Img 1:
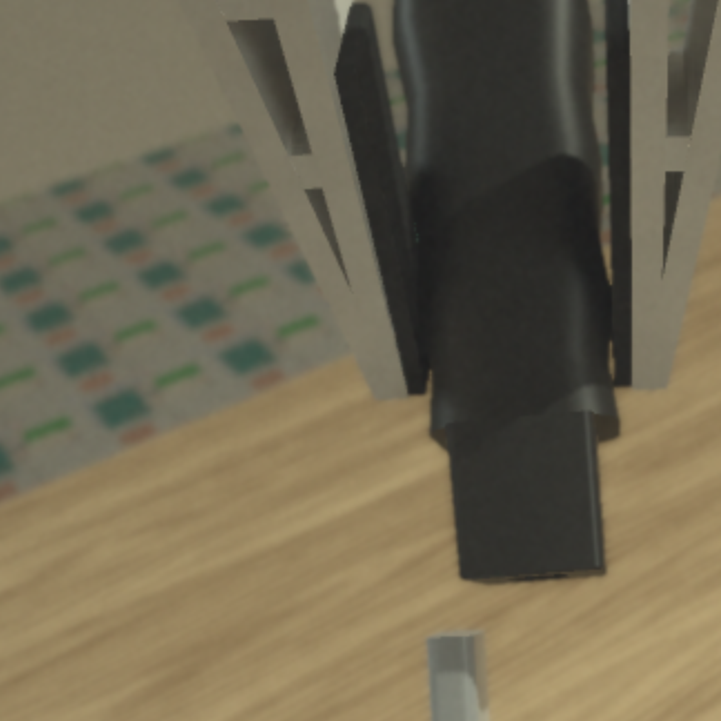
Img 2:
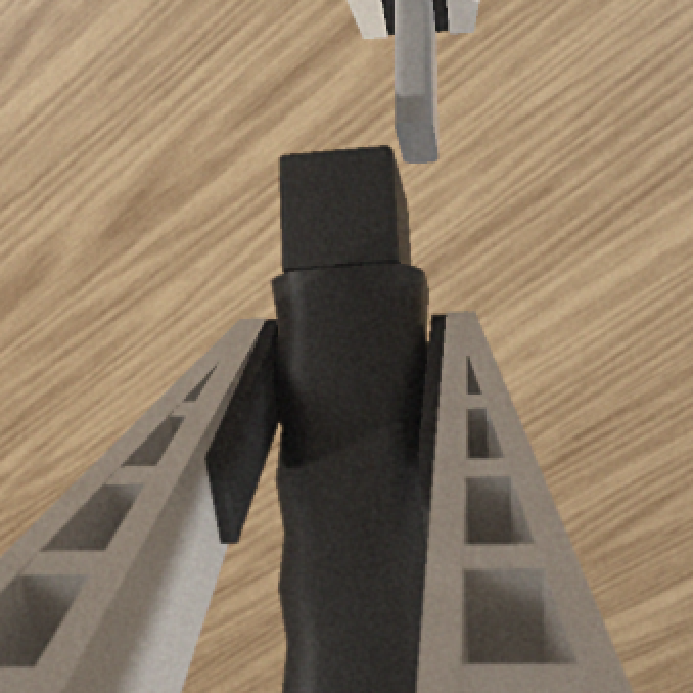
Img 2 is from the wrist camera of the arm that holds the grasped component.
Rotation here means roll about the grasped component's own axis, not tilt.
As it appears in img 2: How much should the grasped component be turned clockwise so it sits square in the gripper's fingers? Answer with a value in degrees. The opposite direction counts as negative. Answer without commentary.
0

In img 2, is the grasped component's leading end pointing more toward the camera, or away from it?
away
